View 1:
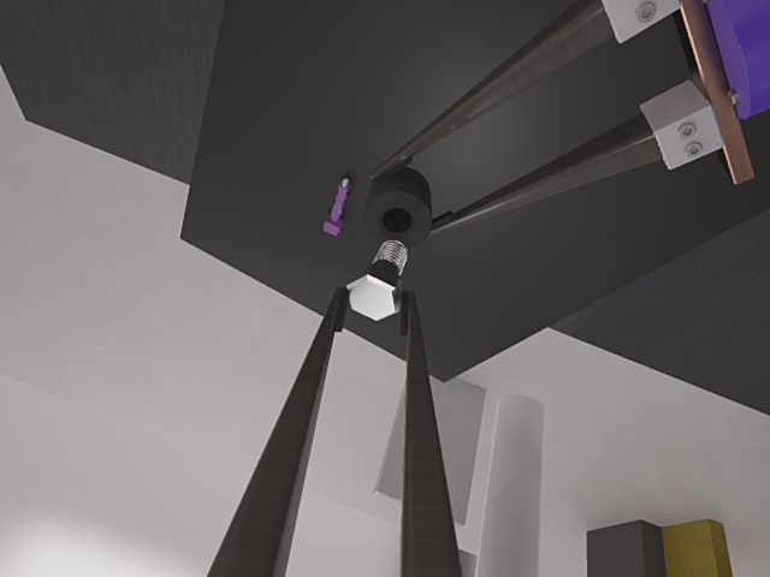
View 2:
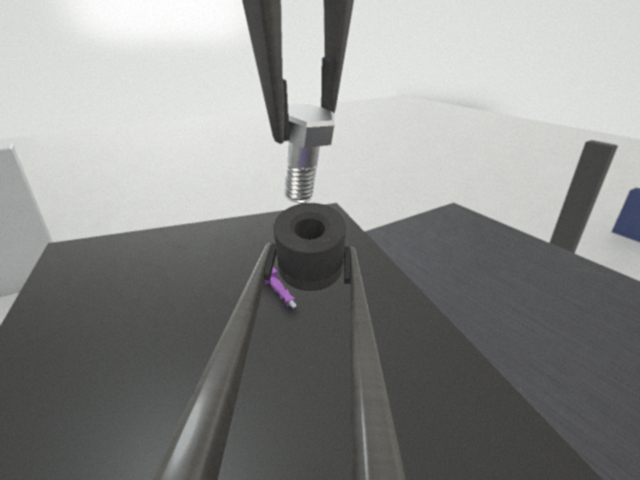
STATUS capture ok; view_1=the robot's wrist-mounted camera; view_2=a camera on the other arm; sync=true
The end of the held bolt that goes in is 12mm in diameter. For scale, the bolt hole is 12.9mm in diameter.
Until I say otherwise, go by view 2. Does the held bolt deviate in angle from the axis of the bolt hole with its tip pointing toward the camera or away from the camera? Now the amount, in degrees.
toward, 8.0°

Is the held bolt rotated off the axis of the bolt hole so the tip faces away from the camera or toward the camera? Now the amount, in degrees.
toward, 8.0°

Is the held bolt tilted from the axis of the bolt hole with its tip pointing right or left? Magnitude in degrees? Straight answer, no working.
left, 8.5°

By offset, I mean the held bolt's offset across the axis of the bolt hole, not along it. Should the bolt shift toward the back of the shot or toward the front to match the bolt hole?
Toward the front

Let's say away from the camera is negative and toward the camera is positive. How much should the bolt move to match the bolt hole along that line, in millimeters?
+5 mm

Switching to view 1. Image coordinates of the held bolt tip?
(394, 251)

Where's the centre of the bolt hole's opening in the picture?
(397, 223)

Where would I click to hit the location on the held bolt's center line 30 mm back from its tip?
(374, 294)

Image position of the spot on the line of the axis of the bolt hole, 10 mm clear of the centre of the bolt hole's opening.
(396, 235)

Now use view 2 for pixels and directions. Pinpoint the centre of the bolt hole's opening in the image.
(309, 225)

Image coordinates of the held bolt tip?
(298, 195)

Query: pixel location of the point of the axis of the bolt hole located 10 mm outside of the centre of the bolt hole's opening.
(309, 207)

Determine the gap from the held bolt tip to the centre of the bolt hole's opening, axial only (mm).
12 mm

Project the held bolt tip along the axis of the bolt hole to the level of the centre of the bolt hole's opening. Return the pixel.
(299, 218)

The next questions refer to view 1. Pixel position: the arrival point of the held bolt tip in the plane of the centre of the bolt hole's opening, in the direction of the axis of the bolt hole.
(395, 235)
